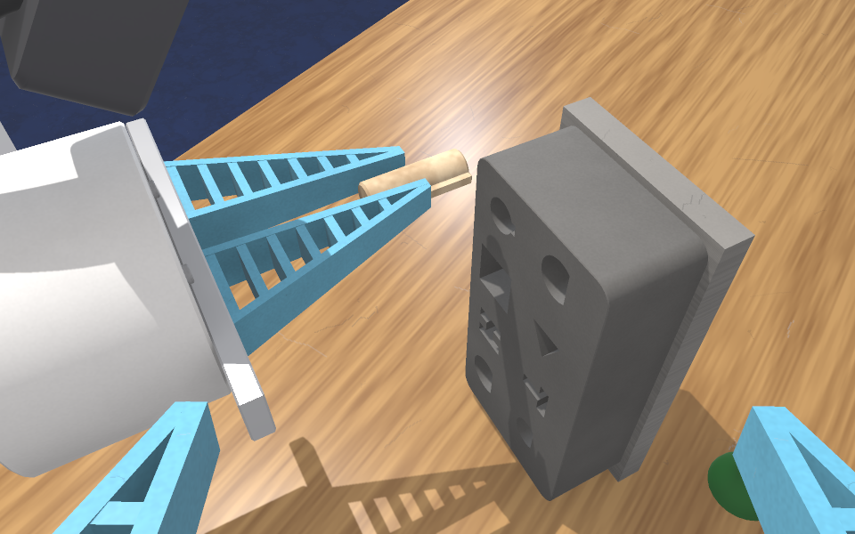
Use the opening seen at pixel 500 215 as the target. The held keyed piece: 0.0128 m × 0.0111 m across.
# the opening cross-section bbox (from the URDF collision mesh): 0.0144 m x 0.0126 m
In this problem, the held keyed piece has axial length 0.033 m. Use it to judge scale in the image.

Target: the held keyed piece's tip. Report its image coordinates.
[461, 164]

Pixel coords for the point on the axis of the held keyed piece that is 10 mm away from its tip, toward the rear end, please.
[432, 175]

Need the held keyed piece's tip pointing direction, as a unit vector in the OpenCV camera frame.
[0.88, -0.36, 0.30]

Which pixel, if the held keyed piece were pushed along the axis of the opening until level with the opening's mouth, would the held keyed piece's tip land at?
[481, 157]

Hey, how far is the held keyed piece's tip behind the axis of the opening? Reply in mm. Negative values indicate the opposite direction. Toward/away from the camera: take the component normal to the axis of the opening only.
-1.0

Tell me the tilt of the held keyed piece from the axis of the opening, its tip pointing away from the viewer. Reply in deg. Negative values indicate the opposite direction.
-1

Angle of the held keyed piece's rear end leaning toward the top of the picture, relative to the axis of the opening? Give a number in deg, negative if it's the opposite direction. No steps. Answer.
0
